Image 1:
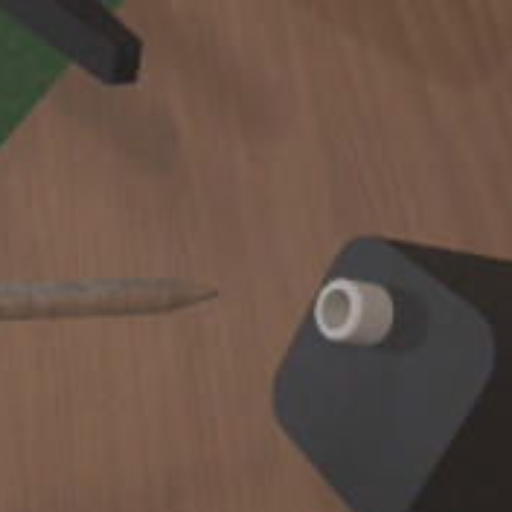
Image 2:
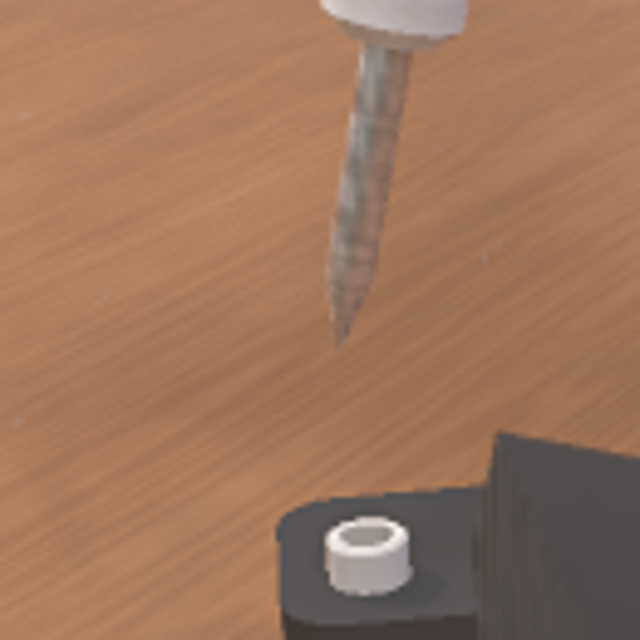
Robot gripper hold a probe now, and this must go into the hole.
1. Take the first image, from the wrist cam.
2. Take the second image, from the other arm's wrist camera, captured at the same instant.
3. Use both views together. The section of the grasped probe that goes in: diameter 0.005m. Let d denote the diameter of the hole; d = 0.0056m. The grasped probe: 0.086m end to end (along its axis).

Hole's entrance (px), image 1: (335, 309)
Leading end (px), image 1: (219, 292)
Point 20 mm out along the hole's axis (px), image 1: (195, 284)
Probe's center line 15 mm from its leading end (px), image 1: (103, 297)
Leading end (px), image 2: (337, 345)
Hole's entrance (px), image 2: (366, 534)
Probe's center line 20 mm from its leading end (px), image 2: (370, 149)
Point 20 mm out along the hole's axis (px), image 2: (352, 351)
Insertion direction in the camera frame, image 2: [0.08, 0.87, 0.48]
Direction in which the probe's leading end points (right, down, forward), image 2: [-0.16, 0.87, 0.46]
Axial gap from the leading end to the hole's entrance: 19.3 mm
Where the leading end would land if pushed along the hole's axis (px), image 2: (352, 519)
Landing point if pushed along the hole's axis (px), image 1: (357, 316)

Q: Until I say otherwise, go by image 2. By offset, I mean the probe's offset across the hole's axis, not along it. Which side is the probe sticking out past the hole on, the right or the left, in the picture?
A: left

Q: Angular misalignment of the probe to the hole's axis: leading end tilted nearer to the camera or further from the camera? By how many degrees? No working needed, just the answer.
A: 1 deg nearer

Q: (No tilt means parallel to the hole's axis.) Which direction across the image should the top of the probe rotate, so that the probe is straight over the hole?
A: Left

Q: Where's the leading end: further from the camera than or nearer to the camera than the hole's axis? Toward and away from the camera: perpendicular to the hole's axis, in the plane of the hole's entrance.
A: Further

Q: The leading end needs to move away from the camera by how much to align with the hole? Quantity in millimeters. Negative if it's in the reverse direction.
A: -4.1
